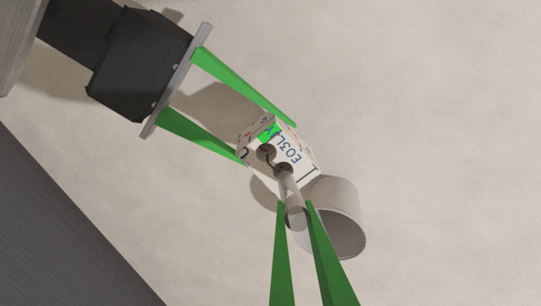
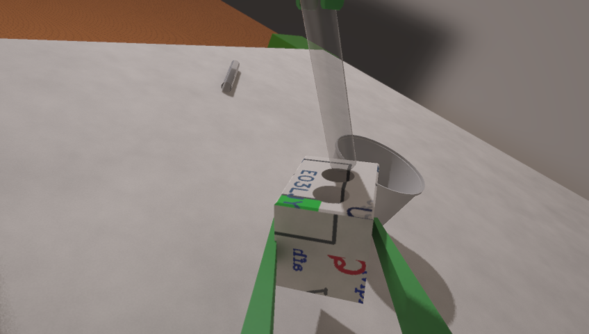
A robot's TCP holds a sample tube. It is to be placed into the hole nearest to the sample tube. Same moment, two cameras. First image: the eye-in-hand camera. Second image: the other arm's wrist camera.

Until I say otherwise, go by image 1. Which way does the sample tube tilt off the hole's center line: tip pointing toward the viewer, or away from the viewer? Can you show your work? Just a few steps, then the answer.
Tip at (285,178)
50 mm back along its center line: (290,194)
If it were straight, that would be at (290,213)
The difference has a component of 17.8 px toward the viewer
At about 1.3 px/mm, that's 17.8 / 1.3 = 13.7 mm
Its back end leans asin(13.7 / 50) = 16° that way, so its tip points away from the viewer
So: Away
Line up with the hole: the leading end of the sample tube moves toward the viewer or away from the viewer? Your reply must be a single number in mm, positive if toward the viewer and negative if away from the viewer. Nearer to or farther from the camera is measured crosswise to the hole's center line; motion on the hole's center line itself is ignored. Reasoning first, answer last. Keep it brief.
Image 1: tip at (285,178), hole at (283,170)
Image 2: tip at (343,164), hole at (337,175)
Let g be the gap along the axis, d the offset away from image 1's camera, and s the offset to the right in image 1
s ≈ 0.8 mm
In image 1 it looks 6.2 mm out along the axis: 0.45 g + 0.89 d = 6.2
In image 2 it looks 5.4 mm out along the axis: 0.91 g + 0.33 d + 0.26 s = 5.4
Solving: g = 3.9 mm, d = 5.0 mm
So: +5.0
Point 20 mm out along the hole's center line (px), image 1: (284,182)
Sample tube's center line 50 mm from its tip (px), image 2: (328,71)
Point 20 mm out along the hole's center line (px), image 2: (340,137)
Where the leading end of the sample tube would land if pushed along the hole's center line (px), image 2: (342,171)
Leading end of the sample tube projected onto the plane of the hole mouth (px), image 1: (284,176)
